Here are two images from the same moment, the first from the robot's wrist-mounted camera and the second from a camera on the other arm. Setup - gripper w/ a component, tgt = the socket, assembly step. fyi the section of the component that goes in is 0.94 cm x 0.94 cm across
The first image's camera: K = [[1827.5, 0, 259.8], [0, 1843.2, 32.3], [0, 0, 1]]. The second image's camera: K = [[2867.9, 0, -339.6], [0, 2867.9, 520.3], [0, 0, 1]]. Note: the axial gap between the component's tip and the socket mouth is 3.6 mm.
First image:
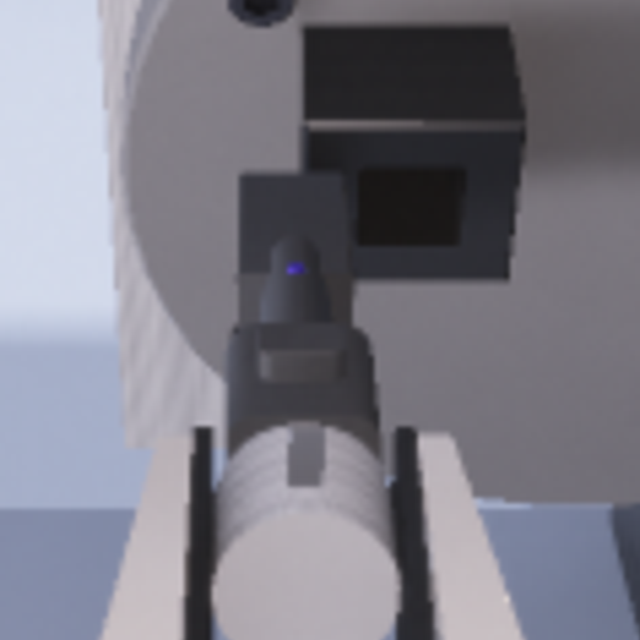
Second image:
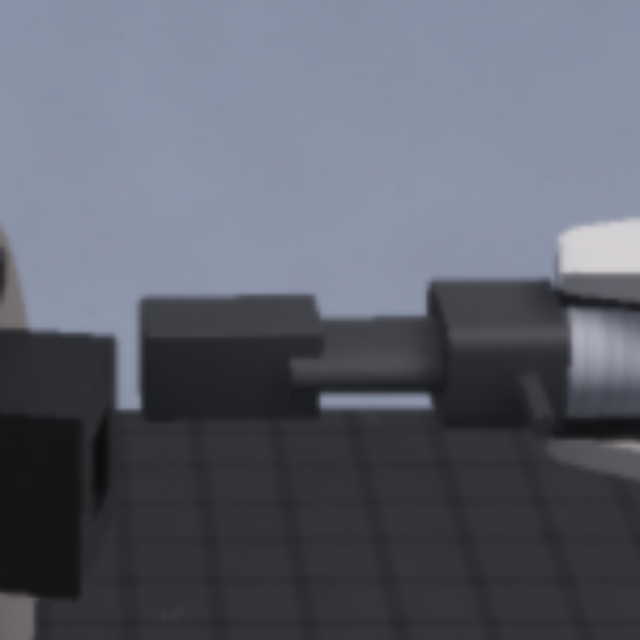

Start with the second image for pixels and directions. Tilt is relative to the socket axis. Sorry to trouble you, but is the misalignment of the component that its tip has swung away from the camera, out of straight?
No

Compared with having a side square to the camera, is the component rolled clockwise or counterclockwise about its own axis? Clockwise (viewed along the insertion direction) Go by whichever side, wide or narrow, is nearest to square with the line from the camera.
Counterclockwise

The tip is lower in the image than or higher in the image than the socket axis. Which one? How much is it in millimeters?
Higher, 11 mm

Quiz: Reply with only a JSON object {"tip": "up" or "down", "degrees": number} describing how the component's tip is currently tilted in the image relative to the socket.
{"tip": "down", "degrees": 5}

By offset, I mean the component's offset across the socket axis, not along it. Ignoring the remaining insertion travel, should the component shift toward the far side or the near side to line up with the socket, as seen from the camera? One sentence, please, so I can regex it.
It should shift toward the far side.

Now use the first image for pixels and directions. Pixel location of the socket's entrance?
[410, 207]

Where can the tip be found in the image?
[291, 217]

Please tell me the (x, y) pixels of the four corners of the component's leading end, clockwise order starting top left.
[241, 173], [341, 172], [340, 260], [241, 260]

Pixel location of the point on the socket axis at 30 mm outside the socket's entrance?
[435, 470]

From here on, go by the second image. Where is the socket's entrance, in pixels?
[100, 466]

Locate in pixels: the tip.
[141, 359]

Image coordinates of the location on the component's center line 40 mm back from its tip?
[564, 352]

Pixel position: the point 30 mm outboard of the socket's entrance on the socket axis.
[412, 492]

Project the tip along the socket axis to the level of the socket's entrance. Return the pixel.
[104, 356]

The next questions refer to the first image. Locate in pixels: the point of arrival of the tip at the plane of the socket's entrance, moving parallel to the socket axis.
[290, 189]
